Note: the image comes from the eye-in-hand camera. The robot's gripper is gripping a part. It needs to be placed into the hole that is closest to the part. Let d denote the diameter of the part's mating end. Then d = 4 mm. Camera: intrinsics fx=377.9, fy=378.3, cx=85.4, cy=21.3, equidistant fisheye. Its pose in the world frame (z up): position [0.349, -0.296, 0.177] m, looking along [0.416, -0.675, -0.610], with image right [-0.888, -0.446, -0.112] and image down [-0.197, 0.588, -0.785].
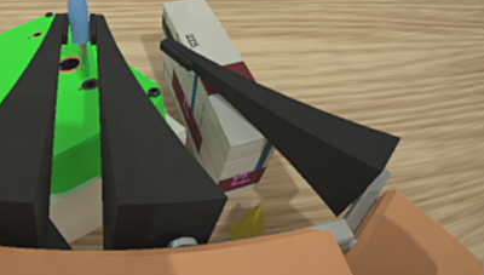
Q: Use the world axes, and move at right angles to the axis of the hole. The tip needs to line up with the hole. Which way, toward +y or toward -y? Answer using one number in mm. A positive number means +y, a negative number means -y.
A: 0.0
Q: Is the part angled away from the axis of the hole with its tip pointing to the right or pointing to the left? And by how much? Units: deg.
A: Left, 7 degrees
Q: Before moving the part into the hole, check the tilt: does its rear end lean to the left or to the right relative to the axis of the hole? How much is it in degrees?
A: Right, 7 degrees
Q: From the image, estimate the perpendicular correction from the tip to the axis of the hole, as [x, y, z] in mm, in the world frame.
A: [-1.1, 0.0, 0.2]
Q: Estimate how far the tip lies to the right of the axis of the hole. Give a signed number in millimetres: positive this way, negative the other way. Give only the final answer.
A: -0.9
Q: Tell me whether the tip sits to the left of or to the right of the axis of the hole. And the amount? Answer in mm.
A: Left, 0.9 mm
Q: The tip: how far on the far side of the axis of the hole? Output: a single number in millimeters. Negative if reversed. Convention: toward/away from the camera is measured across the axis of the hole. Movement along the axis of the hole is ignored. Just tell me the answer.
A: 0.7
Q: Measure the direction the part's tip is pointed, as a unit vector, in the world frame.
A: [-0.10, 0.20, -0.97]
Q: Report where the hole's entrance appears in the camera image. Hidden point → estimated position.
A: (90, 84)
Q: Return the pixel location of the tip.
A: (86, 75)
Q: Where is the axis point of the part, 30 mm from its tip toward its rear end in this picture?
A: (78, 13)
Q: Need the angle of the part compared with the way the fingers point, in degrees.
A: 91 degrees
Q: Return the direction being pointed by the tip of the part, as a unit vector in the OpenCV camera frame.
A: [0.11, 0.90, 0.41]
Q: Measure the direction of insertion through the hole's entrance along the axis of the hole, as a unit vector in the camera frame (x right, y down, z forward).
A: [0.23, 0.88, 0.42]
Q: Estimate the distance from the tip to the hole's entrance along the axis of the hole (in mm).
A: 4.4 mm
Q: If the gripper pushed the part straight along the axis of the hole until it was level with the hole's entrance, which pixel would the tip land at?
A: (88, 83)
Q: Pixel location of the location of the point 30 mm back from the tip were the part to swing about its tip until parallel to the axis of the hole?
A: (69, 15)
